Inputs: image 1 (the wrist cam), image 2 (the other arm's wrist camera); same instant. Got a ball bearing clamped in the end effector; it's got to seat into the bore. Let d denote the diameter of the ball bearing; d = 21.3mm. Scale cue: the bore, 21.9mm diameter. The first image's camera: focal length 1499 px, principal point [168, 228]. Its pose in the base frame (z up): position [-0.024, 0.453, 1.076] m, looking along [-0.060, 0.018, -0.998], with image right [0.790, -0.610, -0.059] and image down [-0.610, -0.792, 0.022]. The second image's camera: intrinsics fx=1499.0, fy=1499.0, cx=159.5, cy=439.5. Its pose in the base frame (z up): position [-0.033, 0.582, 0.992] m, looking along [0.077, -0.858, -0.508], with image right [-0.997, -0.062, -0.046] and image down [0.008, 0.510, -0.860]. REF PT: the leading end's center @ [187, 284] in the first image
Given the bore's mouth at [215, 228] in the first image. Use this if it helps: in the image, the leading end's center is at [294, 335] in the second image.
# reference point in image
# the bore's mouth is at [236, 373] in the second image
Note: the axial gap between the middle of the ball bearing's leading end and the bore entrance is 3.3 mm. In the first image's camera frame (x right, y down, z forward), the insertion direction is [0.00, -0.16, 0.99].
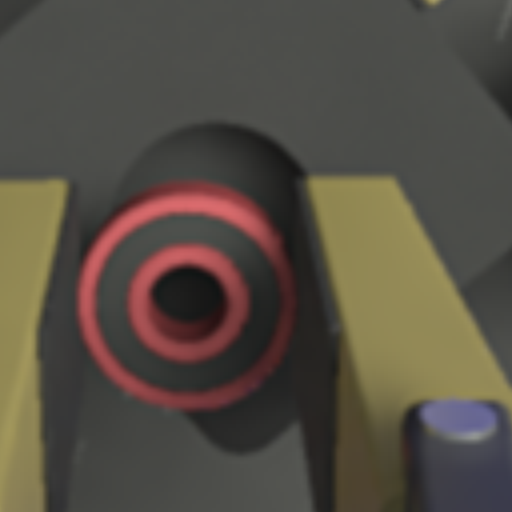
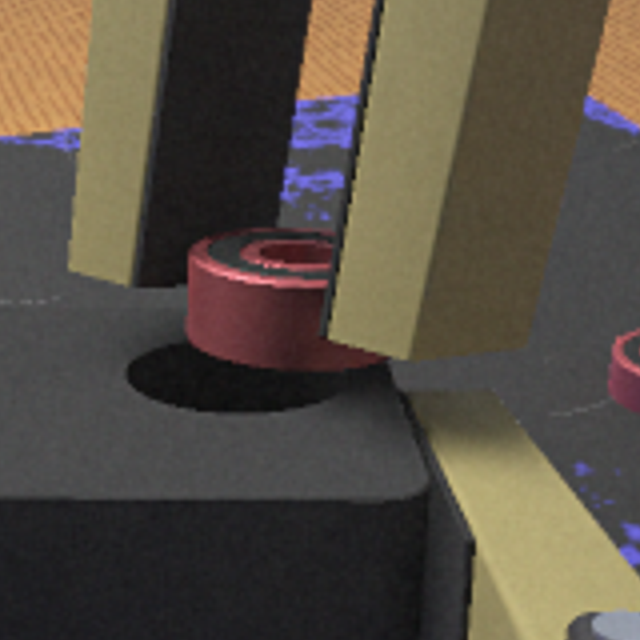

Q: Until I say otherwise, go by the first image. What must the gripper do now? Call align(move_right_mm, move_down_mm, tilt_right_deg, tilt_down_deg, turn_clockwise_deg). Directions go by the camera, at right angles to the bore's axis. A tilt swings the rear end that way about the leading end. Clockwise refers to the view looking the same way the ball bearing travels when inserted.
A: align(2.9, -5.3, 1, -1, 0)
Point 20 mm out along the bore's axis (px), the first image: [222, 263]
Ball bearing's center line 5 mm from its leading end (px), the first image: [187, 296]
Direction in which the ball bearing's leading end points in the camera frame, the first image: [0.01, -0.18, 0.98]
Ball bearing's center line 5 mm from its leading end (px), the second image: [297, 285]
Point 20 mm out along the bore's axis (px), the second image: [240, 170]
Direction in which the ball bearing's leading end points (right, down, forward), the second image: [-0.02, 0.93, 0.37]
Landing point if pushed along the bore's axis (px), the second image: [293, 366]
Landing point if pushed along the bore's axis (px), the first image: [186, 278]
